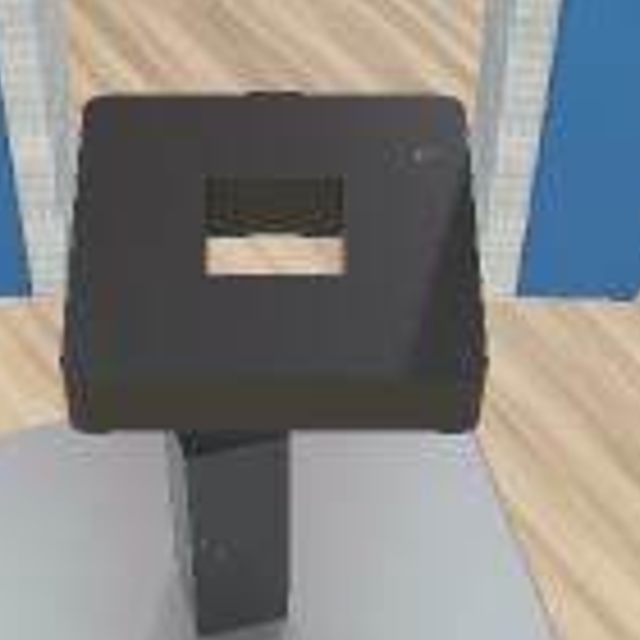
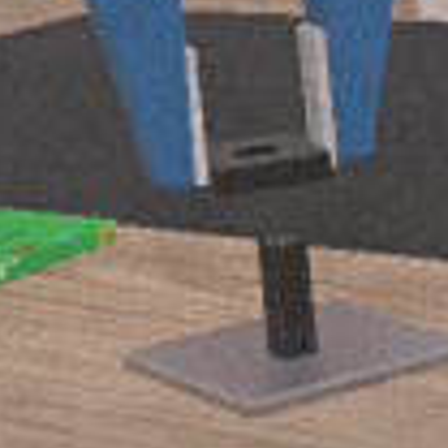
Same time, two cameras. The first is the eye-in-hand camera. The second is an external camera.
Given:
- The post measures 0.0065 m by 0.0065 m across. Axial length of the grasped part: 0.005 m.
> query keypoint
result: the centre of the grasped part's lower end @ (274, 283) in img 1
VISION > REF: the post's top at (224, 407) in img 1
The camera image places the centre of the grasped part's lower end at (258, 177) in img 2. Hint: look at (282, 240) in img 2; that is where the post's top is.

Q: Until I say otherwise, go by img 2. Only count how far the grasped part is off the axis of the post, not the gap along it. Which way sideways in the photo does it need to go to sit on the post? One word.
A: right
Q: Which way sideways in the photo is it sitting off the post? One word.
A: left
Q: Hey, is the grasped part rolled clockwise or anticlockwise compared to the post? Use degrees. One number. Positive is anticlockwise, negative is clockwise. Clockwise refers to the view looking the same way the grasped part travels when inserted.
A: -15
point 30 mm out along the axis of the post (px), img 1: (209, 32)
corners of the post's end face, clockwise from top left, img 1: (159, 379), (262, 357), (290, 436), (184, 459)
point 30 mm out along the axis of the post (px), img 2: (265, 76)
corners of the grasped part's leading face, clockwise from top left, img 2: (184, 176), (297, 158), (334, 179), (216, 198)
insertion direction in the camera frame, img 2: [0.10, 0.99, 0.10]
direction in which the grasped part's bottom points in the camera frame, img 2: [0.10, 0.99, 0.10]
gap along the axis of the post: 11.9 mm
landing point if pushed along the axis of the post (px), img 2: (264, 242)
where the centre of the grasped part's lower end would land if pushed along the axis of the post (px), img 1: (274, 413)
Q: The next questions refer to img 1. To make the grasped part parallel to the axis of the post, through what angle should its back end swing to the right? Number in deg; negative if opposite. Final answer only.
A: 0
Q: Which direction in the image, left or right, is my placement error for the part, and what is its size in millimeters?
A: Right, 3.1 mm
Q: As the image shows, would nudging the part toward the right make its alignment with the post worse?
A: Yes
